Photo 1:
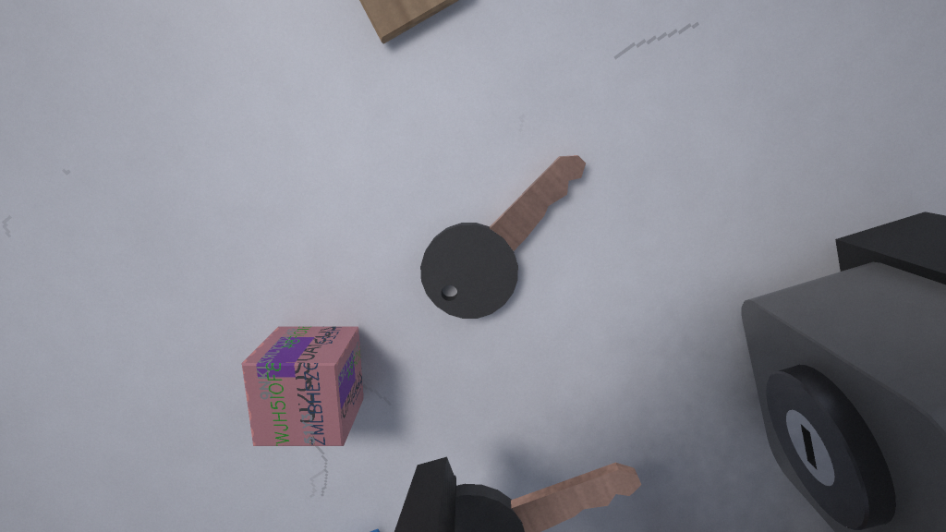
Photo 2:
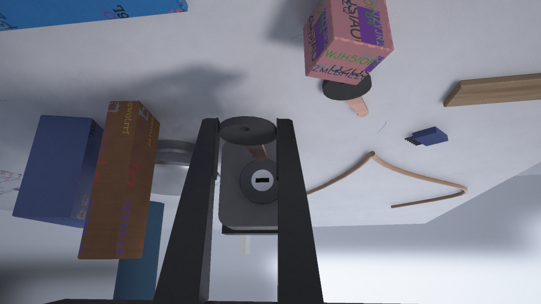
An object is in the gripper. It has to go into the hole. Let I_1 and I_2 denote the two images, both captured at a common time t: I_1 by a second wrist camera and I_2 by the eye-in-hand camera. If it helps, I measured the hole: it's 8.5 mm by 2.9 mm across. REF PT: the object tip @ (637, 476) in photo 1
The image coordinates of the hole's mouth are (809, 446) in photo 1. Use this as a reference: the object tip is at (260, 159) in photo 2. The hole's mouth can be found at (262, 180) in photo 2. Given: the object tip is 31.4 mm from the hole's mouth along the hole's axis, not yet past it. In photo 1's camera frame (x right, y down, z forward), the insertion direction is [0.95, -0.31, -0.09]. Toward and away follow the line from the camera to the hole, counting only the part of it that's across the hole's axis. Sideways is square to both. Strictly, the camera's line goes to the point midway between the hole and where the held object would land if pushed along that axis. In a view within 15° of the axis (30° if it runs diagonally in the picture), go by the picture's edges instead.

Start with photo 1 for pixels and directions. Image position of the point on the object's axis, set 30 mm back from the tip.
(498, 525)
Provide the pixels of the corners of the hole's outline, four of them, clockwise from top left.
(800, 423), (810, 432), (817, 470), (807, 460)
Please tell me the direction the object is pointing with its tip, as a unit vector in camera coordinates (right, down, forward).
[0.92, -0.39, -0.11]
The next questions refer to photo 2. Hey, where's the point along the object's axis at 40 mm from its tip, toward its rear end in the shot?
(246, 128)
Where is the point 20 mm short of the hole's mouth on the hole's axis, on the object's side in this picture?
(260, 171)
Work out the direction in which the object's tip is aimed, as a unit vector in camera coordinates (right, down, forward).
[0.11, 0.33, 0.94]
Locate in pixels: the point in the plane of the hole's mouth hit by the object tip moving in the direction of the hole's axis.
(263, 174)
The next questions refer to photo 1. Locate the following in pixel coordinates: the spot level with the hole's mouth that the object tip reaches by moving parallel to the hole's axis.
(796, 432)
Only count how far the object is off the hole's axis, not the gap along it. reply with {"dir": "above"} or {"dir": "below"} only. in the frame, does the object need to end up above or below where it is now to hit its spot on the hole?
{"dir": "below"}
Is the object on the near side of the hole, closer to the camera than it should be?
No
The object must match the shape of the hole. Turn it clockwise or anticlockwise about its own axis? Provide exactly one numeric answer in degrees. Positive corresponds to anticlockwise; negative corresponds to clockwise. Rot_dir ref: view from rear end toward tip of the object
0.8
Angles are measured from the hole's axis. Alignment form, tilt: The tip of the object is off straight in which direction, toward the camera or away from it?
The tip is off straight by 3.2° toward the camera.
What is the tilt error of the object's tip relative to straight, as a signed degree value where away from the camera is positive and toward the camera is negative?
-3.2°
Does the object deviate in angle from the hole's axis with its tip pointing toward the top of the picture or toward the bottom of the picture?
up
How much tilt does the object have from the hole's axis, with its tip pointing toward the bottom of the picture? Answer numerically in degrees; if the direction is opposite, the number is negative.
-3.8
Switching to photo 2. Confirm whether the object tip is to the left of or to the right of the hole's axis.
right
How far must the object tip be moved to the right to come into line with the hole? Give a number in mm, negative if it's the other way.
-0.6
